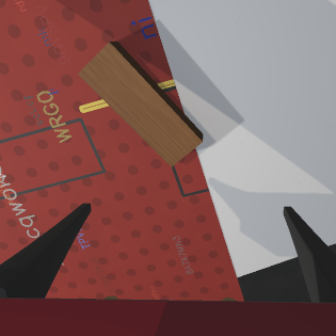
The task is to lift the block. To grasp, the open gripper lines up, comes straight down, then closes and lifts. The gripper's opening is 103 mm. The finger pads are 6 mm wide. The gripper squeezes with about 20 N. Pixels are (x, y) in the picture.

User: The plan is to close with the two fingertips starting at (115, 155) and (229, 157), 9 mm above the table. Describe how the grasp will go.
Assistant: A finger catches its edge, and pushes it aside.
